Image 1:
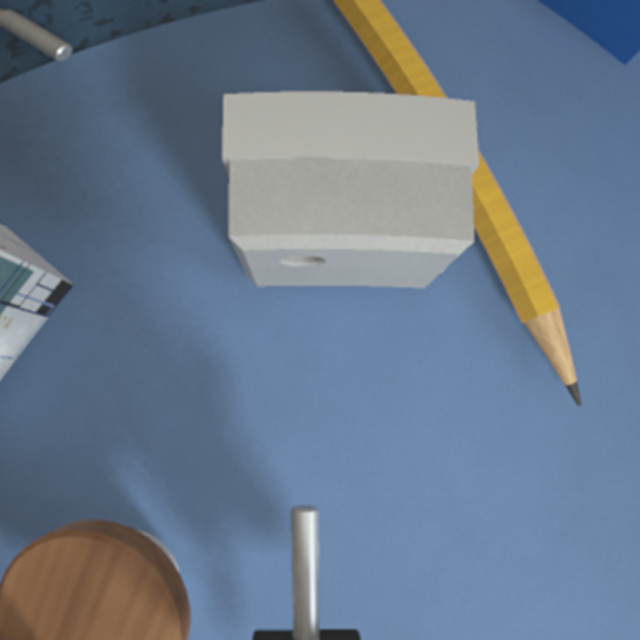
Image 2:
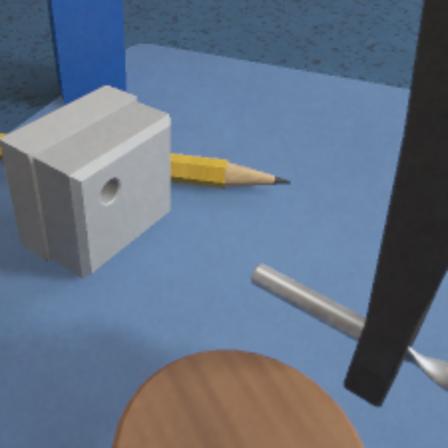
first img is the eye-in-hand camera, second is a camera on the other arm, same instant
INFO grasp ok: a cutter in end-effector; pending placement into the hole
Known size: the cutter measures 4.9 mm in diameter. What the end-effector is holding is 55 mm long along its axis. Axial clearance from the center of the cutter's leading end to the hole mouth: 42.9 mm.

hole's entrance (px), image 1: (302, 261)

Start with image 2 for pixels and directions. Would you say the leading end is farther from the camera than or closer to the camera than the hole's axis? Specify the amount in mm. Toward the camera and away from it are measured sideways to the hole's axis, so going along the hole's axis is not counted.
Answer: 1 mm farther
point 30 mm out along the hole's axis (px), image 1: (303, 433)
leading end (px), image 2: (255, 272)
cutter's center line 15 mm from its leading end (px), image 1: (305, 588)

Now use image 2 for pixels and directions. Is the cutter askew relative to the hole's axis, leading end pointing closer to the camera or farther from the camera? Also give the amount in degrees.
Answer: 1.2° closer
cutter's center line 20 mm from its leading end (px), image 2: (344, 320)
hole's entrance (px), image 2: (110, 191)
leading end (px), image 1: (304, 507)
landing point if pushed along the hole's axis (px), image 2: (111, 196)
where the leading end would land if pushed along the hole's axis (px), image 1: (302, 263)
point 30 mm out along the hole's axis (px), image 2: (206, 241)

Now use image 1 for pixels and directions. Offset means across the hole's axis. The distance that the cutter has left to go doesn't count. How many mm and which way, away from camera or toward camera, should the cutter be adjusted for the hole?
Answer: 2 mm toward the camera.

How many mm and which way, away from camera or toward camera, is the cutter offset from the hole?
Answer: 2 mm away from the camera.
